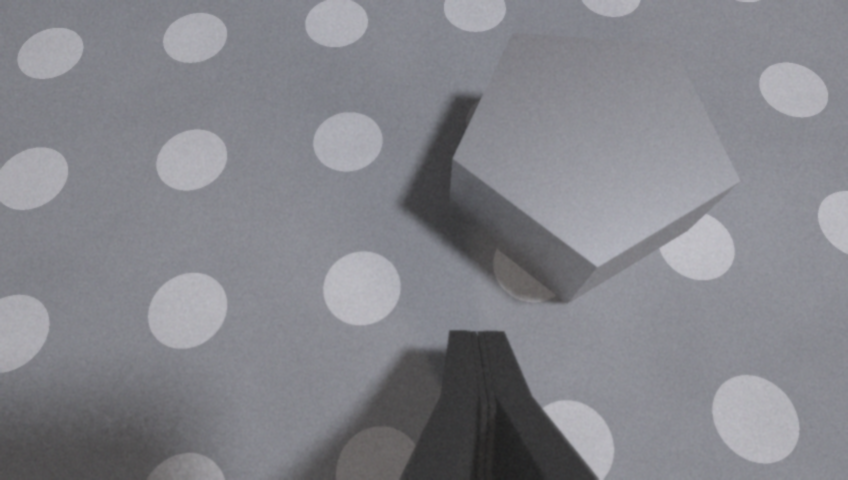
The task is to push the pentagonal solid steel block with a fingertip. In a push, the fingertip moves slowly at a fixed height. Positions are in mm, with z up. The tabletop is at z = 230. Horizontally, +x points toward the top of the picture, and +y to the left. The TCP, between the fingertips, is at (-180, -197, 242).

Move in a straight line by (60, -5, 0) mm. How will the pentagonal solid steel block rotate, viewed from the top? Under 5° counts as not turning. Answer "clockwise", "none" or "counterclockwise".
clockwise

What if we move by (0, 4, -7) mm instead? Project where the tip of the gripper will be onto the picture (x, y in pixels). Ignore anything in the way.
(454, 383)

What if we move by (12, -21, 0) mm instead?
(566, 325)
